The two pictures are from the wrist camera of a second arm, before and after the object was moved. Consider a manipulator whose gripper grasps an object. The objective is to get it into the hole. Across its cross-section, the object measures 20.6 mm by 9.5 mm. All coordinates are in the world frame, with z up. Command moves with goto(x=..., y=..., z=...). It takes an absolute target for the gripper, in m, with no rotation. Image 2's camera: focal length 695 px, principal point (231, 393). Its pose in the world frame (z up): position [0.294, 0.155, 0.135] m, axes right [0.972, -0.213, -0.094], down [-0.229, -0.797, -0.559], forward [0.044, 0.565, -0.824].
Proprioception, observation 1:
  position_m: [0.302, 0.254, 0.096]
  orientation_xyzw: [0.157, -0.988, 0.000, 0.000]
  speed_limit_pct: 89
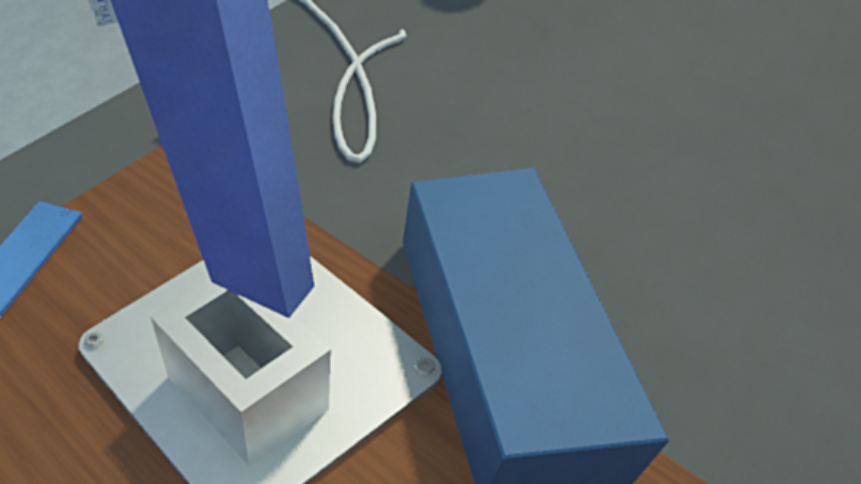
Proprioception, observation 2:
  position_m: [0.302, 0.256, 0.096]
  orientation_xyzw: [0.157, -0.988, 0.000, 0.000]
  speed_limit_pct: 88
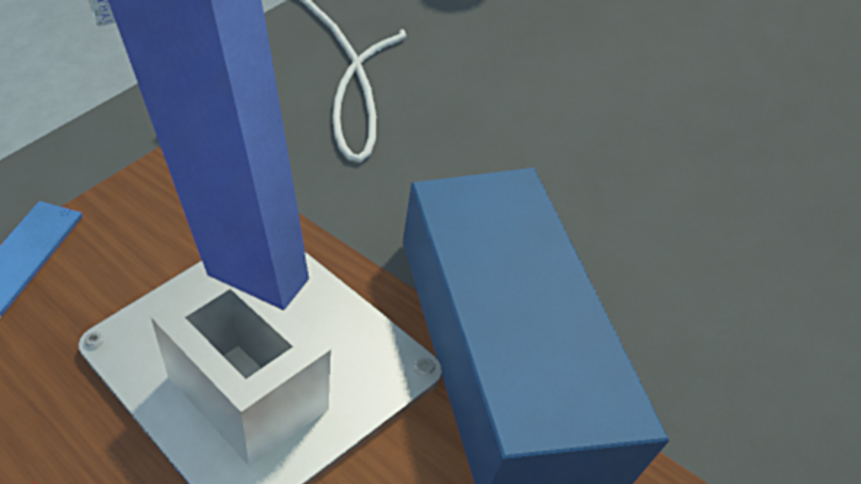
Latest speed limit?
88%

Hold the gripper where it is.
goto(x=0.302, y=0.256, z=0.096)

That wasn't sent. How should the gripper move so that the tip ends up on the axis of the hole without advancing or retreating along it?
goto(x=0.297, y=0.266, z=0.096)

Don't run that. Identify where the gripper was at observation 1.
[0.302, 0.254, 0.096]
